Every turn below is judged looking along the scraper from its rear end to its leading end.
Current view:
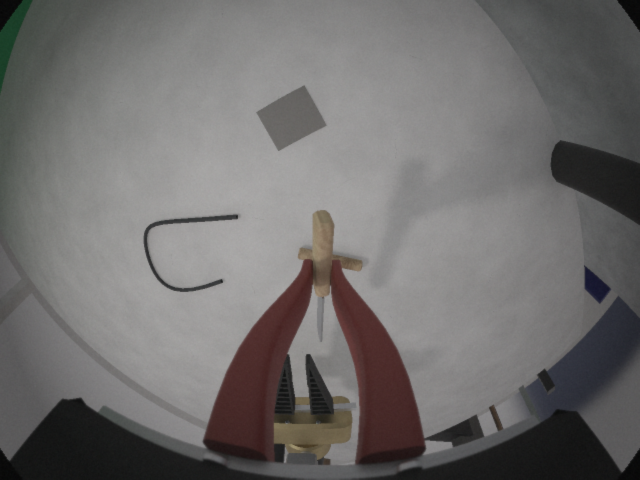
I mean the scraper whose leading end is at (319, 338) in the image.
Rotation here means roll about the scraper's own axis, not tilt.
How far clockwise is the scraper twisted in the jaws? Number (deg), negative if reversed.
-11.6
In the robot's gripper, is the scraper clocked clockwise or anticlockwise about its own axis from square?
anticlockwise
